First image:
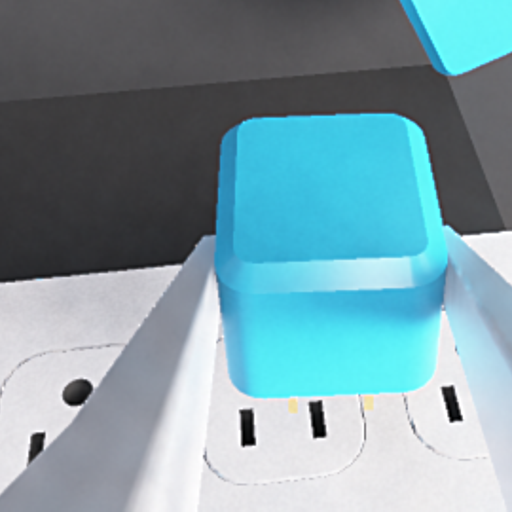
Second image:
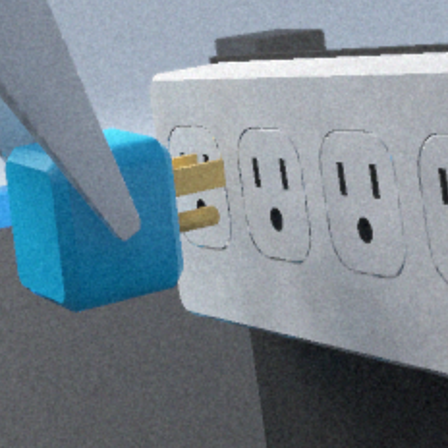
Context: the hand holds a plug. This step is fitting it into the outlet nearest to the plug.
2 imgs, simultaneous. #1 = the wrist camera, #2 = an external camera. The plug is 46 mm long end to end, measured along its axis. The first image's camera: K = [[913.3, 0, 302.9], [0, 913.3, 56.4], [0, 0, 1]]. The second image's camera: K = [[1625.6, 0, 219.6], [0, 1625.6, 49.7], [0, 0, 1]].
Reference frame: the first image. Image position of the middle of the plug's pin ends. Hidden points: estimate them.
(328, 370)

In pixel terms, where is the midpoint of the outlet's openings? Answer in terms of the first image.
(280, 397)

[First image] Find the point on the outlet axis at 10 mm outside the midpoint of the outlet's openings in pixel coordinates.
(277, 365)

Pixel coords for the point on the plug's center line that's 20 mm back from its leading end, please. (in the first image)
(327, 297)

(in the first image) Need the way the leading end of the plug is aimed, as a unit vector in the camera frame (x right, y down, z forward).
[0.02, 0.80, 0.60]

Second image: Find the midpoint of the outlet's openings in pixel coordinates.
(273, 194)

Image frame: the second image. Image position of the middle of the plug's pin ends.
(213, 190)

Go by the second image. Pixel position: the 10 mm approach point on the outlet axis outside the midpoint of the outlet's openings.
(236, 203)

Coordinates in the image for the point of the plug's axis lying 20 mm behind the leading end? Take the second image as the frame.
(138, 207)

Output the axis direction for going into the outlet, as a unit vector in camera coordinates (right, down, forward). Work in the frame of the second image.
[0.87, -0.15, 0.48]

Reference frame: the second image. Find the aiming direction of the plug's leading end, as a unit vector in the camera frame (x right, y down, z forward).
[0.87, -0.15, 0.48]

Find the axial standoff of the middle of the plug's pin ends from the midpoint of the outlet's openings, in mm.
11.0

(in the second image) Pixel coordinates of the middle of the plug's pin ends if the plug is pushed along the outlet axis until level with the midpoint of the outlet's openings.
(252, 181)

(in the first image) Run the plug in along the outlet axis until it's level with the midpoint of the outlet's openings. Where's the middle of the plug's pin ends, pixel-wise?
(328, 406)

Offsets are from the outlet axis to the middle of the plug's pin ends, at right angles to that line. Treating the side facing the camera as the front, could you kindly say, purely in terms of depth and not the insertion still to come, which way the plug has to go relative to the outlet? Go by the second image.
Toward the front

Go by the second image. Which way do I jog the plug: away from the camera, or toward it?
toward

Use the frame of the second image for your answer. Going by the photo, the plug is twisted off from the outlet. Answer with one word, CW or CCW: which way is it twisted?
CW

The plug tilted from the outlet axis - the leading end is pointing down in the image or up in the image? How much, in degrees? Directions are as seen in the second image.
0 degrees

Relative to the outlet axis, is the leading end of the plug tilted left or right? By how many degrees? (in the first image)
0 degrees

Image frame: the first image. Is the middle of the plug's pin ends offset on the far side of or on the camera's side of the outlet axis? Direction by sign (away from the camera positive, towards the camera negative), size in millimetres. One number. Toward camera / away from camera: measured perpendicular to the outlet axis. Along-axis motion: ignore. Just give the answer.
-2.1
